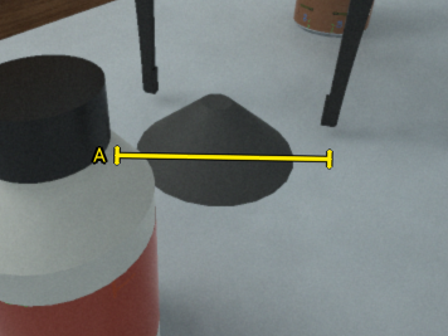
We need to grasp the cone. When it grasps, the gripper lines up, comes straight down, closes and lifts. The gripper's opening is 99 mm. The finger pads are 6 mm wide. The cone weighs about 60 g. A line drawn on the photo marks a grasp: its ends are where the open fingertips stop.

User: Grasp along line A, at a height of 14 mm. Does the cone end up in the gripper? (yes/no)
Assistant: no
